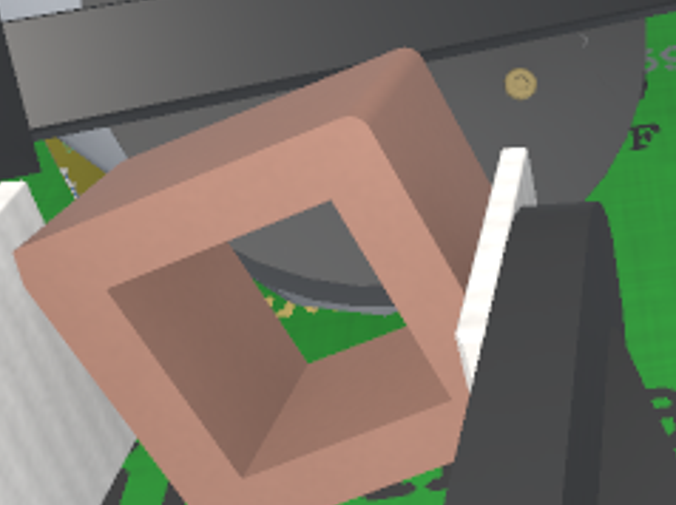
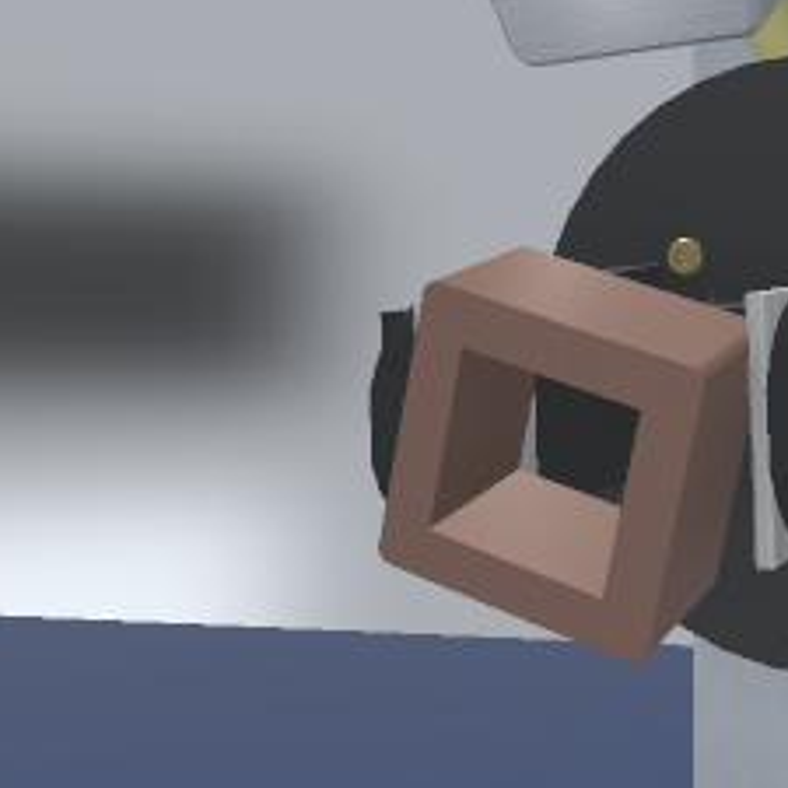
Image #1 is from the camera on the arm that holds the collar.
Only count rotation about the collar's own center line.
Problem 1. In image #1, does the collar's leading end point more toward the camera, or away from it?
Away
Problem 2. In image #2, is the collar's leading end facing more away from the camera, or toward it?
Toward
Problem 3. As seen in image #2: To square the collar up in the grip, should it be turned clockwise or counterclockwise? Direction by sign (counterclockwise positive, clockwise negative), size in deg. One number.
19
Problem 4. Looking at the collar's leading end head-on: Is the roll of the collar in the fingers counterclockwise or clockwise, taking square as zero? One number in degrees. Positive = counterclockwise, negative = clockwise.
-19
